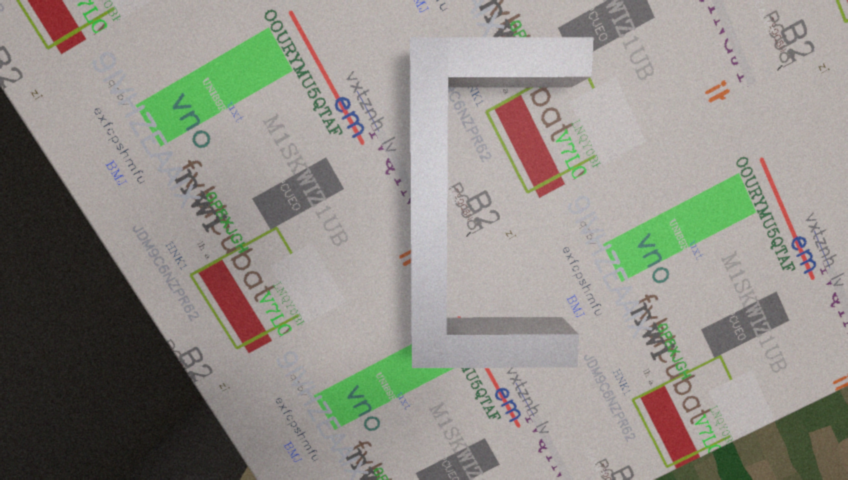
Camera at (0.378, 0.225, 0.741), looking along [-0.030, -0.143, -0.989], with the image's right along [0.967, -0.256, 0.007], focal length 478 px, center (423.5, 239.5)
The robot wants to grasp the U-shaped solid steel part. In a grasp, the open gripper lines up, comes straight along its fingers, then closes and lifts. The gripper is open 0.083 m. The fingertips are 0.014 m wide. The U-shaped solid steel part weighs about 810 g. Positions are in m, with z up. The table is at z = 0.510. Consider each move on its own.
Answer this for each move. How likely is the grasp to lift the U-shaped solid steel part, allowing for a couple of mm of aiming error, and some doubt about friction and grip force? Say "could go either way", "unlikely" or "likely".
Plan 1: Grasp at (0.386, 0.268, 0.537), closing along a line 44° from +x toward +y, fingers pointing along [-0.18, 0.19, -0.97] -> unlikely
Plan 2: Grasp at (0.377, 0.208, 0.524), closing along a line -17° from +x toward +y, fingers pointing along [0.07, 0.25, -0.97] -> likely
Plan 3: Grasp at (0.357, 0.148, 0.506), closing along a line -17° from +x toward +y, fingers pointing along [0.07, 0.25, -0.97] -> unlikely
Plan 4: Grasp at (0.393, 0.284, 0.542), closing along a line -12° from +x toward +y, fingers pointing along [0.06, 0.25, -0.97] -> unlikely
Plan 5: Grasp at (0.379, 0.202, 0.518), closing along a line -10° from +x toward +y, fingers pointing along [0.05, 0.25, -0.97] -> likely
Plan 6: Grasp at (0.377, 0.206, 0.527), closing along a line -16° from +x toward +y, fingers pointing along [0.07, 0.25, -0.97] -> likely
